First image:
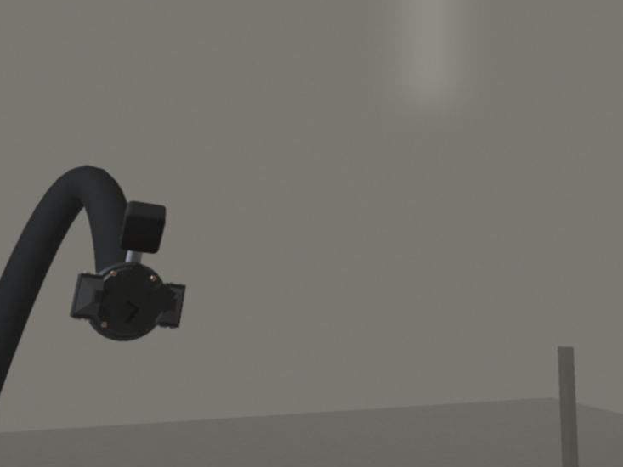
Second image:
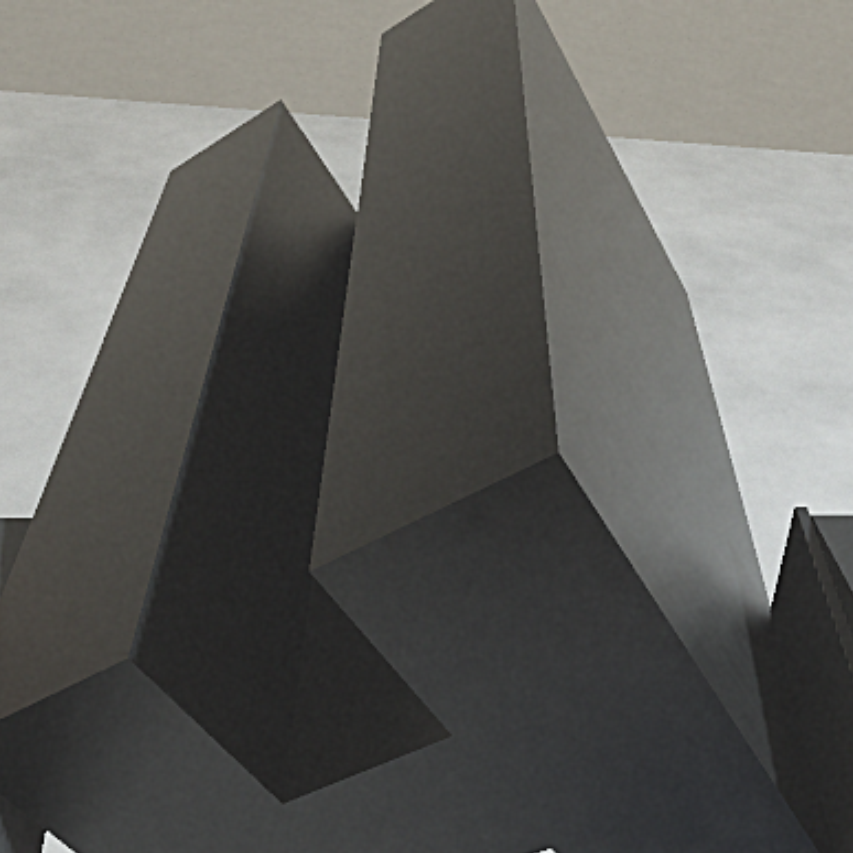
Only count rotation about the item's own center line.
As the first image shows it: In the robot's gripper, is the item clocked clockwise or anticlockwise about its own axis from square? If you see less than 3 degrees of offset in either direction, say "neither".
Clockwise
